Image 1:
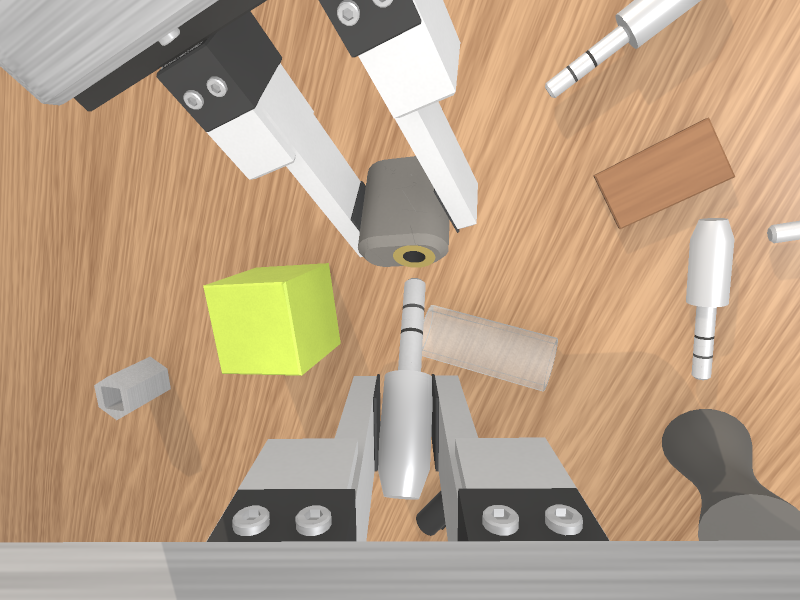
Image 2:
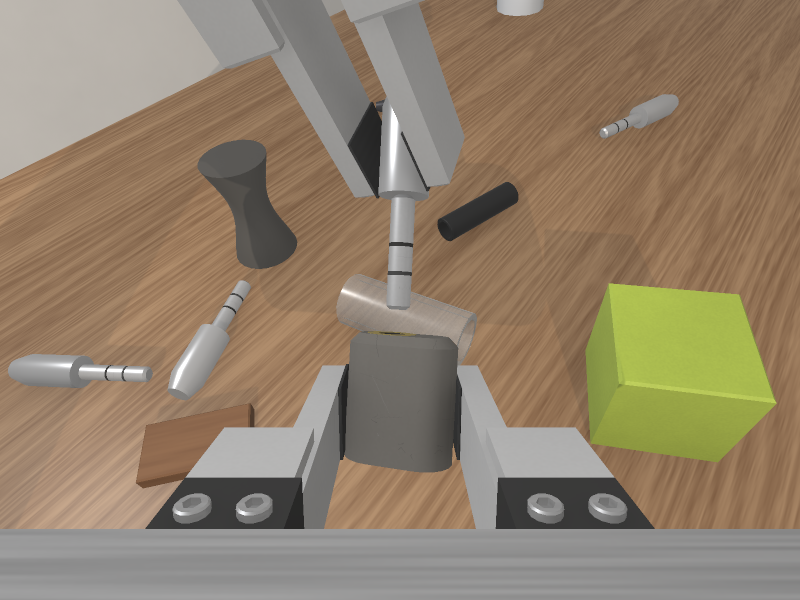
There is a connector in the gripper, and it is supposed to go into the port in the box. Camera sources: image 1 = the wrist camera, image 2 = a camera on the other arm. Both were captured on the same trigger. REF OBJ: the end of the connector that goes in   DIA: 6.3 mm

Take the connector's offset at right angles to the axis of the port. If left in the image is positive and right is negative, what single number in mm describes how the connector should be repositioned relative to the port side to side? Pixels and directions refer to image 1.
+0.8 mm
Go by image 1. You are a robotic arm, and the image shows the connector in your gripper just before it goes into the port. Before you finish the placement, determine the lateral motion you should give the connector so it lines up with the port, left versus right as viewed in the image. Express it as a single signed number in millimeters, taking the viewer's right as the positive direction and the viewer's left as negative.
-0.8 mm
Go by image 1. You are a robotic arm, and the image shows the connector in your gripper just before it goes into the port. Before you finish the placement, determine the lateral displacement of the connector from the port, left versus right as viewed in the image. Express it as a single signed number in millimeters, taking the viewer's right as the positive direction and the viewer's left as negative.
+0.8 mm
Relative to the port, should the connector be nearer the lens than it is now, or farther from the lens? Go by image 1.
Nearer
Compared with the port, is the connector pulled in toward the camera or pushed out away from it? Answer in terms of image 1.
Pushed out
